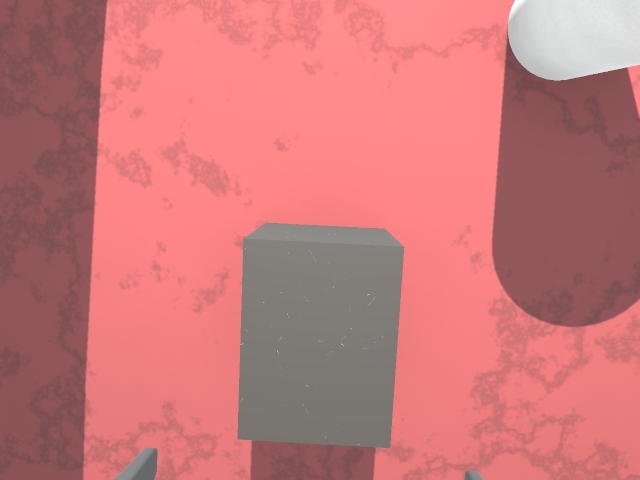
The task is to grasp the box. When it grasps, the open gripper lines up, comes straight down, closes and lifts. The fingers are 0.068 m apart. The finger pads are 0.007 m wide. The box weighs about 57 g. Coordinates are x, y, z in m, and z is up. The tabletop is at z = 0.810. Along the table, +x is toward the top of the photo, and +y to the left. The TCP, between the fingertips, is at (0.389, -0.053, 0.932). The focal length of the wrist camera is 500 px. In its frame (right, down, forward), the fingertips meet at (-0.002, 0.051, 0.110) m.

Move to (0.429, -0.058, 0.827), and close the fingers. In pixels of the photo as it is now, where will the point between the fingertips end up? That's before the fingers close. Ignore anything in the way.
(332, 235)

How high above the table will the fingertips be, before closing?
0.017 m

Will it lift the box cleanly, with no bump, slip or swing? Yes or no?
Yes

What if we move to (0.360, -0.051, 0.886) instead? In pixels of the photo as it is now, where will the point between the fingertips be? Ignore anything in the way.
(309, 474)

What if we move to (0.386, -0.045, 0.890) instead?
(288, 402)
